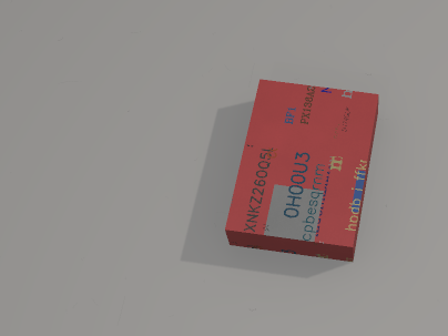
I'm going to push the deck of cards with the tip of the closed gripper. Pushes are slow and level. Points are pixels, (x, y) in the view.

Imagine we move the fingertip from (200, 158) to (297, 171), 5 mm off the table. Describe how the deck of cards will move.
It slides along with almost no turn.
